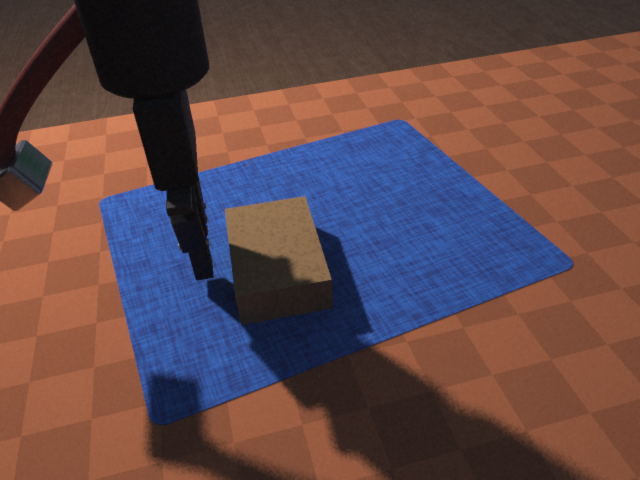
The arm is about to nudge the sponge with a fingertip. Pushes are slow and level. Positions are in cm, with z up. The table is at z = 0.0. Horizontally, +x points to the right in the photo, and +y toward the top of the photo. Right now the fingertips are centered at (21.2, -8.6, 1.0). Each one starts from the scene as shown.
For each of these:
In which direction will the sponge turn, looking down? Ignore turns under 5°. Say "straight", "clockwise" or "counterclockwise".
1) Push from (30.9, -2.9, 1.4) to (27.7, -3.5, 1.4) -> counterclockwise
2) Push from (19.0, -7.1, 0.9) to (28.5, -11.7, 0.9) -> counterclockwise
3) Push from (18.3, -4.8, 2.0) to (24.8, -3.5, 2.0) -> clockwise
